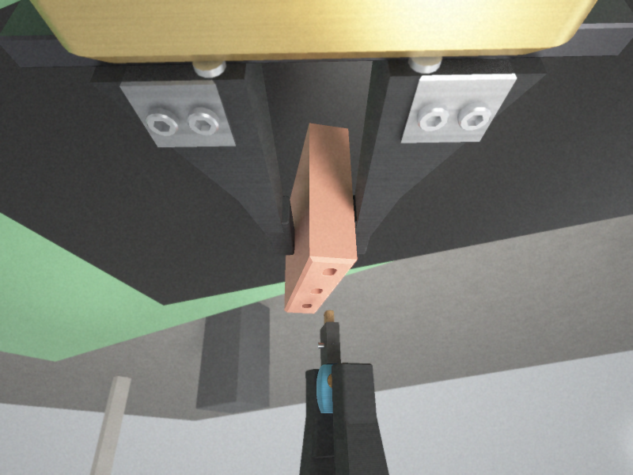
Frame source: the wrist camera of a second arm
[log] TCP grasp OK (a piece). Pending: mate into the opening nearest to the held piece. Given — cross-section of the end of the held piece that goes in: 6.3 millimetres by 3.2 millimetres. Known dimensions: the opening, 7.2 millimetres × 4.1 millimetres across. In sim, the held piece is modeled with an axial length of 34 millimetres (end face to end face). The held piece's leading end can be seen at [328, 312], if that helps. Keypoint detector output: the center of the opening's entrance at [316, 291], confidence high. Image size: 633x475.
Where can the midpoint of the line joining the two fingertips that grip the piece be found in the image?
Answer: [336, 367]
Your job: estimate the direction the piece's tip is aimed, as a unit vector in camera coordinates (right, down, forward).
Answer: [-0.02, -0.89, 0.46]
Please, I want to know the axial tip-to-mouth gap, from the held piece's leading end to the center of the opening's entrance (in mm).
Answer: 7.7 mm
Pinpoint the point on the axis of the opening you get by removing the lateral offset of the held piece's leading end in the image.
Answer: [316, 311]
